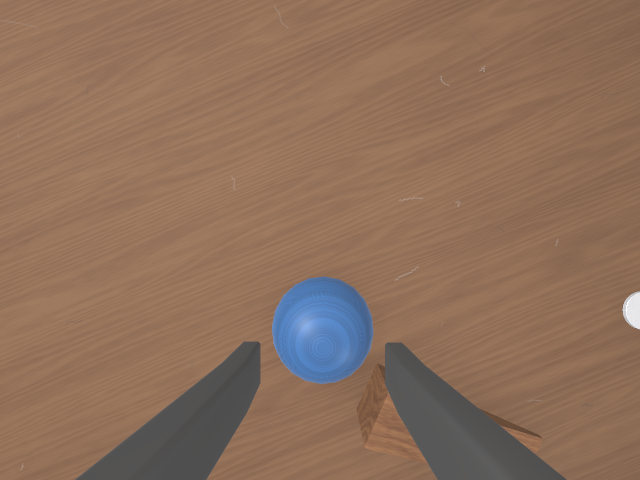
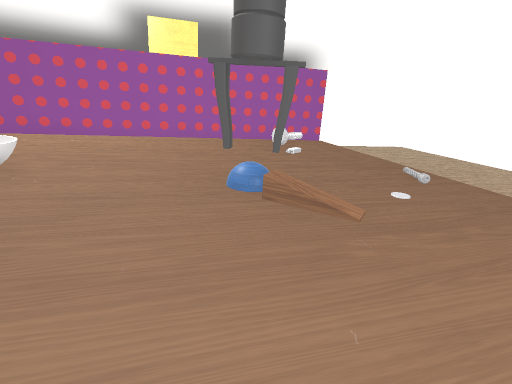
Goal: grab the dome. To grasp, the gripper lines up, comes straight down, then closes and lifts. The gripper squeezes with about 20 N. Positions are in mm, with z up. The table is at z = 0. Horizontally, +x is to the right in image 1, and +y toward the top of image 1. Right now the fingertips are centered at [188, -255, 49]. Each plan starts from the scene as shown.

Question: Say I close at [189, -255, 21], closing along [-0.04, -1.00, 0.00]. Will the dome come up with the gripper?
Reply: No.

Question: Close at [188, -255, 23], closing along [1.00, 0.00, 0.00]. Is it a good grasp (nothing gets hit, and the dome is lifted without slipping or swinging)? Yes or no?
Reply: No

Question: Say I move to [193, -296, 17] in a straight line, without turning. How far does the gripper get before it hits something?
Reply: About 31 mm
